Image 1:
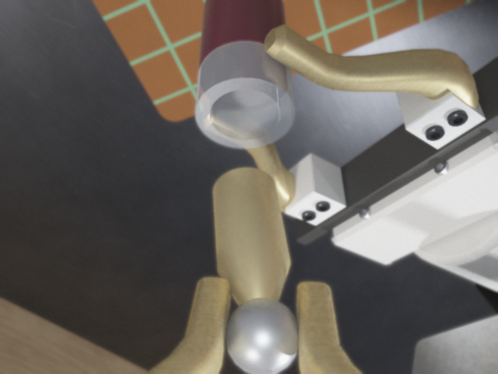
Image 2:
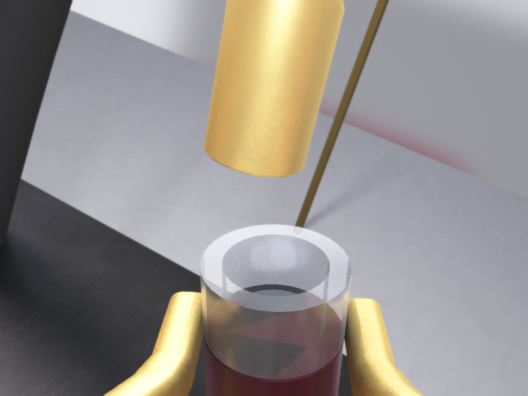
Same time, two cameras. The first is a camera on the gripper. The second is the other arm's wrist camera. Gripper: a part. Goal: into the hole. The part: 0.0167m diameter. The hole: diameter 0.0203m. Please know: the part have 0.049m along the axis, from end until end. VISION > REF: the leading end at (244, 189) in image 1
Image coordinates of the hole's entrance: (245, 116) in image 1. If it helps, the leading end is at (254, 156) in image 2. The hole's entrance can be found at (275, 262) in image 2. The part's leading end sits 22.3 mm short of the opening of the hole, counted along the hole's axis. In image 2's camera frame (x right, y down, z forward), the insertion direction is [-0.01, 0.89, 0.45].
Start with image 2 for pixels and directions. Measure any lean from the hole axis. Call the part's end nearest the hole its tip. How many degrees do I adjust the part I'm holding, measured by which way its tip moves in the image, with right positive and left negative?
10.7°
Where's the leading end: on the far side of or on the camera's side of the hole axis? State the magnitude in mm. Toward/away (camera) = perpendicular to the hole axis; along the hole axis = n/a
camera's side, 2.3 mm
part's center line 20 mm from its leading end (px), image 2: (280, 31)
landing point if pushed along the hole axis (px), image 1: (243, 127)
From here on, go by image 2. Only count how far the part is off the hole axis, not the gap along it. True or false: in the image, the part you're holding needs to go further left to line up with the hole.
False
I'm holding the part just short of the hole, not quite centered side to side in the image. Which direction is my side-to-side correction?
Rightward.
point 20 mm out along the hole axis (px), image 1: (245, 171)
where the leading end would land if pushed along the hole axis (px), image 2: (253, 268)
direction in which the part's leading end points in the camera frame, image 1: [-0.09, -0.70, 0.71]
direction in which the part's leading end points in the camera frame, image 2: [-0.20, 0.88, 0.42]
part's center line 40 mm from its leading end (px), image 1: (261, 327)
